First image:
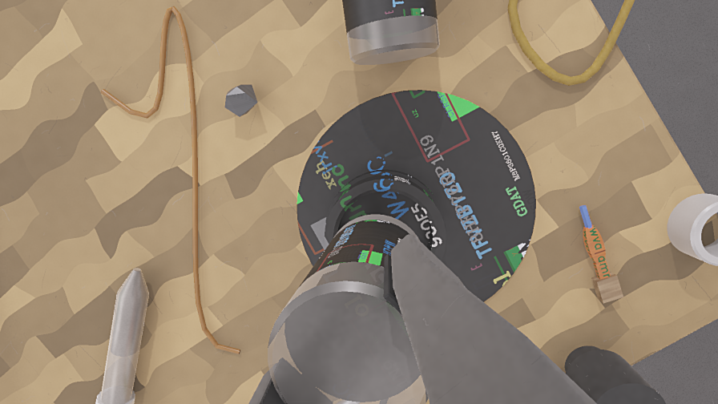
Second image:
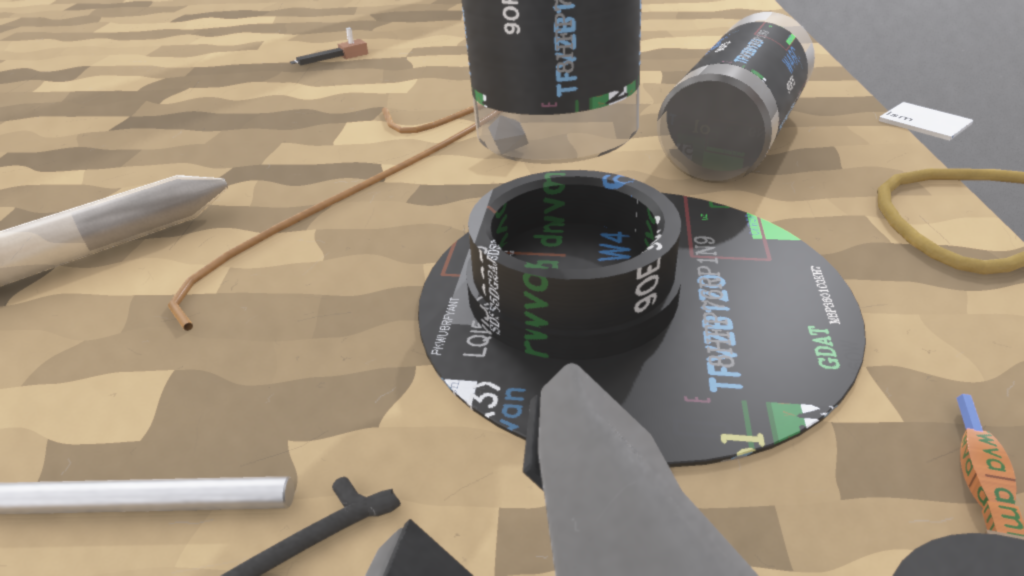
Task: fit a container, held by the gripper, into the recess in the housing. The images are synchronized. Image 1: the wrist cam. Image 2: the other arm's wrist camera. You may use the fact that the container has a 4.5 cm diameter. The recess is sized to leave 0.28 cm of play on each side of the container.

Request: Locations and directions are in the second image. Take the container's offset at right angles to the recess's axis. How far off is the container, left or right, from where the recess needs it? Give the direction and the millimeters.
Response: 4.7 mm left
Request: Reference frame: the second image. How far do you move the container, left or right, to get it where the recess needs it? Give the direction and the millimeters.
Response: 4.7 mm right
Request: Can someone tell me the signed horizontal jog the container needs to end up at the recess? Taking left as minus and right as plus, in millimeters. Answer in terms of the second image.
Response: +4.7 mm
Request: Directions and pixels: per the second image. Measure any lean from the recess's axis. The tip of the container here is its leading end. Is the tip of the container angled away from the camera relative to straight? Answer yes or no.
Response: no
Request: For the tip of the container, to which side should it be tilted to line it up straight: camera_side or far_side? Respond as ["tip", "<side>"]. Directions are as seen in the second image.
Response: ["tip", "far_side"]
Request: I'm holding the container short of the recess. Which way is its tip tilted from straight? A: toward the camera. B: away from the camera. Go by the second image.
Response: A
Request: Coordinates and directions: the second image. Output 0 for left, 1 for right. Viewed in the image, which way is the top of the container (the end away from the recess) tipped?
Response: 0
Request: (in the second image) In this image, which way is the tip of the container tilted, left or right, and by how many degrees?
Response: Right, 2 degrees
